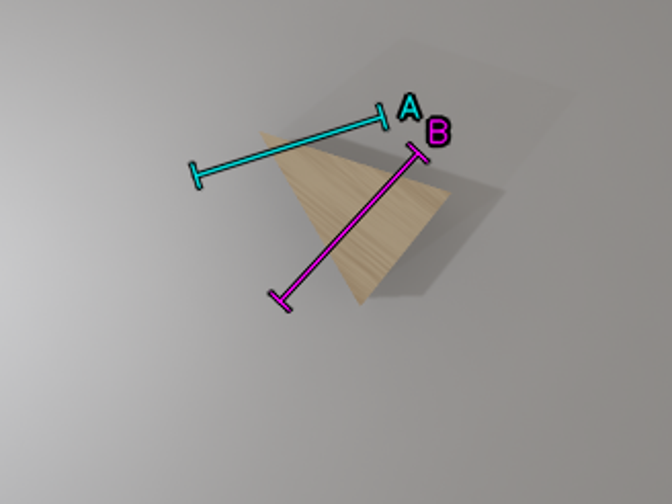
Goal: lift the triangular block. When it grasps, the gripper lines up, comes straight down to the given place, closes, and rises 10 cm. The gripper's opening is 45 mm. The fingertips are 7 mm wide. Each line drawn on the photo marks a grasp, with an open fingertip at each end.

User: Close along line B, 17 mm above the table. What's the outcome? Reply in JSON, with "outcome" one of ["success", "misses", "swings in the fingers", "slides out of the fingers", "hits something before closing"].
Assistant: {"outcome": "success"}
